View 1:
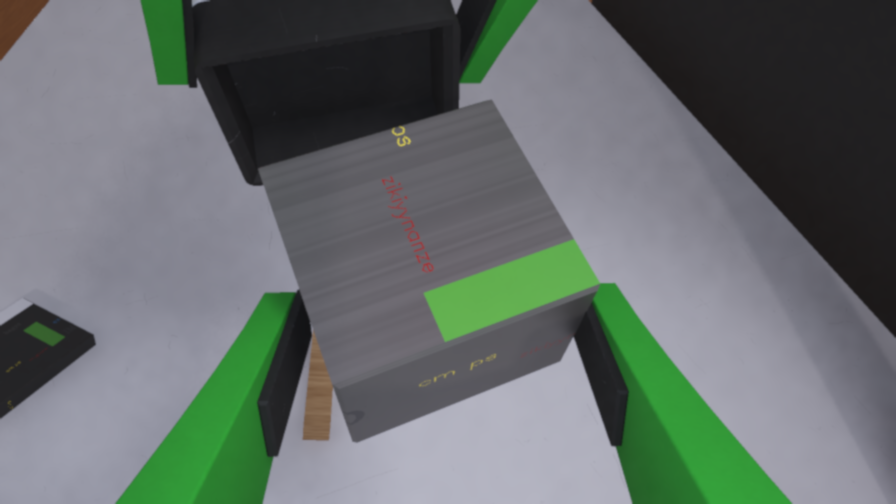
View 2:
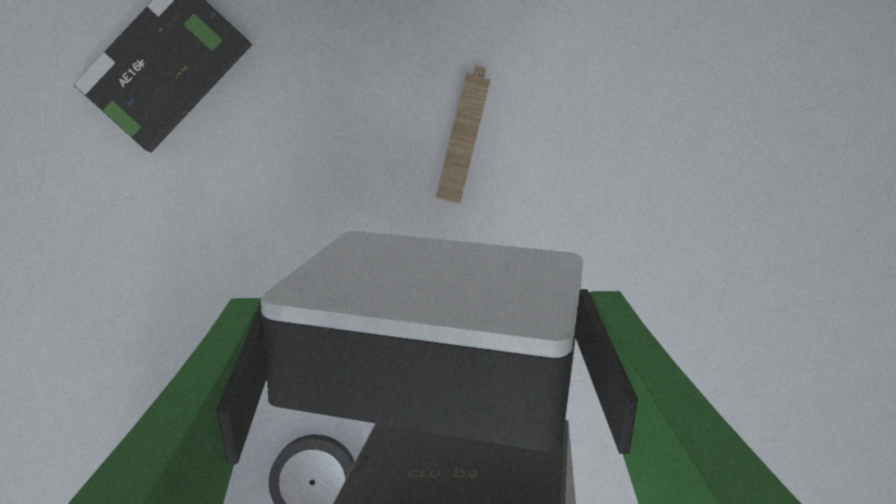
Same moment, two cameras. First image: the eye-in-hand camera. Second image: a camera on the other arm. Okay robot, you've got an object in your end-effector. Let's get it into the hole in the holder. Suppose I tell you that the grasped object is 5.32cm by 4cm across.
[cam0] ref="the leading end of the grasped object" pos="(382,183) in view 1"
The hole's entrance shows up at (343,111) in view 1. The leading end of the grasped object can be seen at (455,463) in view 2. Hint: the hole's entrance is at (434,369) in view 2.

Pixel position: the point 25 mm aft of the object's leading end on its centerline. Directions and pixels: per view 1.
(420,268)
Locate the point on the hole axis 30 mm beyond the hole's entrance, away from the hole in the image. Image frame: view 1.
(363,206)
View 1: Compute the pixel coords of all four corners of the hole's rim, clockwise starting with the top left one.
(212,72), (444,32), (445,142), (258,177)
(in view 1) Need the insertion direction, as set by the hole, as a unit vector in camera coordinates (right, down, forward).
[-0.23, -0.85, 0.47]
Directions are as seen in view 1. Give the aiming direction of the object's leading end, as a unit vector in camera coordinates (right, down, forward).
[-0.38, -0.81, 0.45]
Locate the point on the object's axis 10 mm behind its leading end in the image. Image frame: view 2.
(460,498)
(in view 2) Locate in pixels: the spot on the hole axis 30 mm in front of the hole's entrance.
(432,477)
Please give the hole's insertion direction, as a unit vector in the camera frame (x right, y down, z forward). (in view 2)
[0.03, -0.94, -0.33]
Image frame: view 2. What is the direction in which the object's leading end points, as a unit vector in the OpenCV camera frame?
[-0.13, -0.95, -0.30]
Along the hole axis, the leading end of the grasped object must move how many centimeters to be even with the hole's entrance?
2.48 cm
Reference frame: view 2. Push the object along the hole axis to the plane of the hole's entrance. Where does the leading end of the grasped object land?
(458,373)
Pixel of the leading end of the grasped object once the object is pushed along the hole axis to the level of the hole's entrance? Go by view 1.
(365,107)
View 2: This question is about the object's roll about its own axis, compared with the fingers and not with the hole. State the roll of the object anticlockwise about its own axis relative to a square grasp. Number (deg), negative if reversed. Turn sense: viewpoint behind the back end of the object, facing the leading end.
-2
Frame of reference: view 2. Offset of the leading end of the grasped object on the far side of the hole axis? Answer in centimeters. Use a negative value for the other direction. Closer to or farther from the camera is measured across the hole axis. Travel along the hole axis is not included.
-0.13
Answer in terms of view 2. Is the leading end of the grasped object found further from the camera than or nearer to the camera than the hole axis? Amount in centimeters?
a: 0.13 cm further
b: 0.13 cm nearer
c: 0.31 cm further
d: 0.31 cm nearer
b
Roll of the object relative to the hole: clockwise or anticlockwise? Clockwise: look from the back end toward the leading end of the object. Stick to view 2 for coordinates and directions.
Clockwise
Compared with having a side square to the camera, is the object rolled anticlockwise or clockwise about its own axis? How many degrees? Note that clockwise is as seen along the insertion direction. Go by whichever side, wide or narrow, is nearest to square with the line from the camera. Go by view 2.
16° anticlockwise
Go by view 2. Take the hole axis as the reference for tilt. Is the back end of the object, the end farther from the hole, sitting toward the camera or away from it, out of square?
Toward the camera
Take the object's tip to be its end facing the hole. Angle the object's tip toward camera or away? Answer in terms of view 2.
toward
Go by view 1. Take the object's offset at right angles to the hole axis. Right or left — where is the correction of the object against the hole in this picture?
Left
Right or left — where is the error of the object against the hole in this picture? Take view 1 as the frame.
Right
